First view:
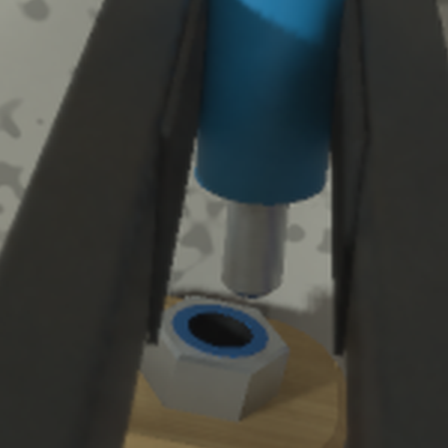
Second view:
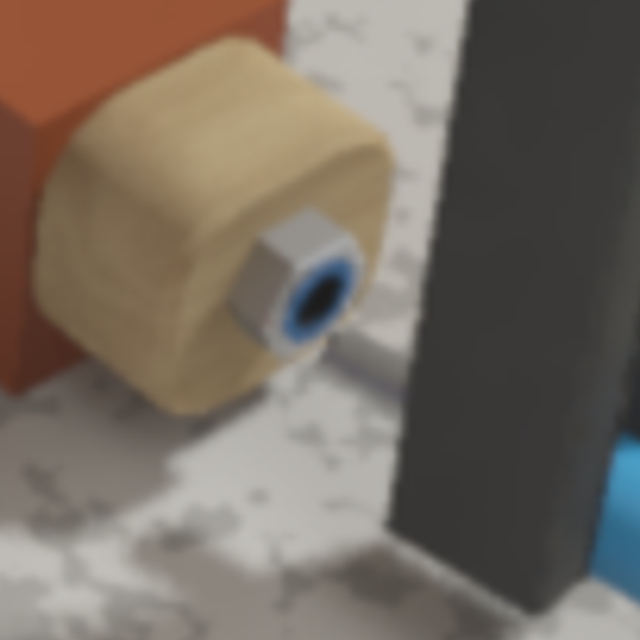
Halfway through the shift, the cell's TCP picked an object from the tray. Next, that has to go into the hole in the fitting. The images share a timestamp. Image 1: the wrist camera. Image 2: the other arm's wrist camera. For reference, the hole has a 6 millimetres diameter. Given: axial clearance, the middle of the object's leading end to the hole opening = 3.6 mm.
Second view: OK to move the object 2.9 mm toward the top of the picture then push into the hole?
No. Tilt the object's back end 6.8 degrees toward the bottom of the picture and 5.6 degrees to the near side, pivoting on its tip. Then make that move, and slide it straight in.
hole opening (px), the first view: (220, 330)
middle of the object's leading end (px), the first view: (251, 287)
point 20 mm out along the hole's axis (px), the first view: (272, 128)
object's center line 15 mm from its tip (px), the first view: (264, 134)
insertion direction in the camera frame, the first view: [-0.26, 0.94, 0.23]
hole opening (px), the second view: (319, 301)
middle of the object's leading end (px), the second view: (330, 350)
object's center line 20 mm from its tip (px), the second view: (525, 460)
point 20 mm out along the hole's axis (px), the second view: (489, 426)
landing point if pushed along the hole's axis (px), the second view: (301, 328)
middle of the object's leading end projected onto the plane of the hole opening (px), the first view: (242, 322)
